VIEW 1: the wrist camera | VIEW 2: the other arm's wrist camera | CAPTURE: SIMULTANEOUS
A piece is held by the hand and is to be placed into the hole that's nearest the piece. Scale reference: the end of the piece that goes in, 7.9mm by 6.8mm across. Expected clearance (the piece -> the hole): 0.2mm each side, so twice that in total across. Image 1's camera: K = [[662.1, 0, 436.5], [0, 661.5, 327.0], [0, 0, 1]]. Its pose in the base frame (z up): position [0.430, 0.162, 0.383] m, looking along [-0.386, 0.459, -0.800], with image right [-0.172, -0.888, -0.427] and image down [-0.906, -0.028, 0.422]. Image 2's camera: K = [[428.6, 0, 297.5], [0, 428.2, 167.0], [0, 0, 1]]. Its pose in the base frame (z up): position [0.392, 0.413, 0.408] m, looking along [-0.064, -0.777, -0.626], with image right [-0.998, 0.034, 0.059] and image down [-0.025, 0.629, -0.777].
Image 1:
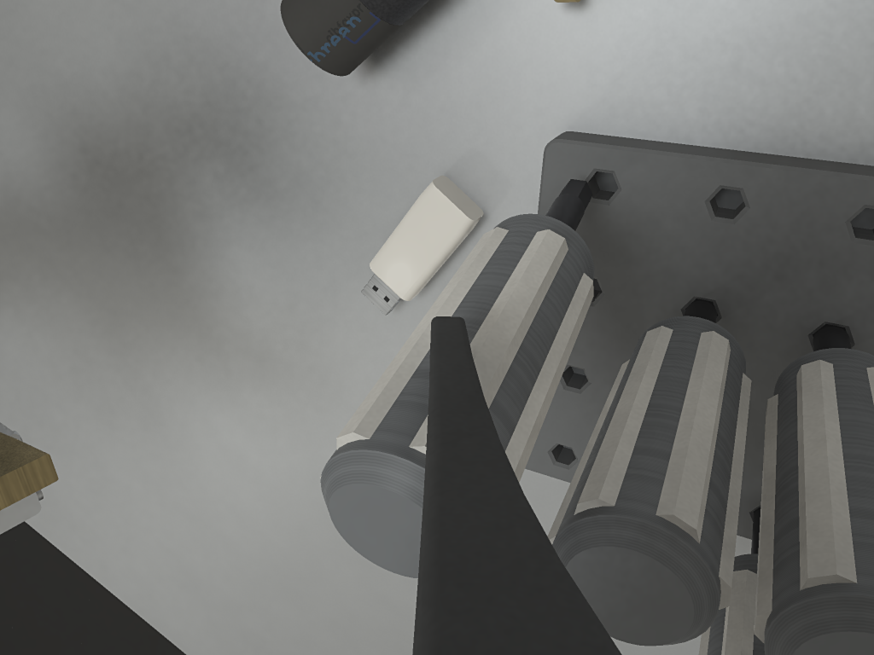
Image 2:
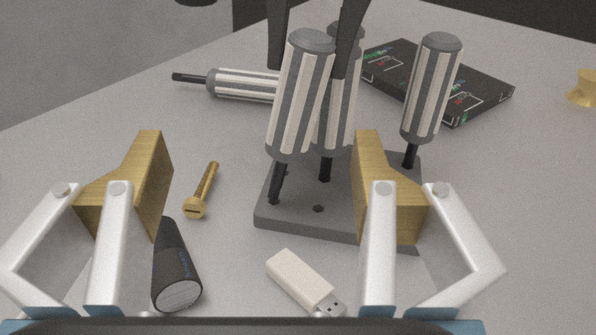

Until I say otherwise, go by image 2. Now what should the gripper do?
Tilt the piece's tail end 9 deg left, pivoting on its tip. Move the piece 0.8 mm right and 4.4 mm to the far side. Then push it straight in.
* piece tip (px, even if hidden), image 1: (577, 191)
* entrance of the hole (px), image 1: (601, 186)
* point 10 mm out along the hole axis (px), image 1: (592, 197)
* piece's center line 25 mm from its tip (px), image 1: (552, 237)
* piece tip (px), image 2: (273, 196)
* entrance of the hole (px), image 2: (274, 200)
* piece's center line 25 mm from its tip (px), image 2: (280, 167)
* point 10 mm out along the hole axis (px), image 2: (274, 188)
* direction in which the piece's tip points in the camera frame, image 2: [-0.22, 0.77, 0.60]
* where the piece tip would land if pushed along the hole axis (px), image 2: (272, 204)
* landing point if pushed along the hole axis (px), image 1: (584, 184)

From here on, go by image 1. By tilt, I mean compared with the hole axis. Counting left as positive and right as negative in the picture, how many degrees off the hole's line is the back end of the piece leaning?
-2°

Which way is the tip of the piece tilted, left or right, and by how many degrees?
Left, 2 degrees

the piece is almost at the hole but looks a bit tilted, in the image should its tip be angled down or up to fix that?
its tip should be angled down.

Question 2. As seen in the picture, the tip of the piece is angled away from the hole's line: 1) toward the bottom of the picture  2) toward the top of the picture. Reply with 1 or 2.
2

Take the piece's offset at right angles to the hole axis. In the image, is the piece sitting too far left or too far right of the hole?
Left

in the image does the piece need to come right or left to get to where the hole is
right
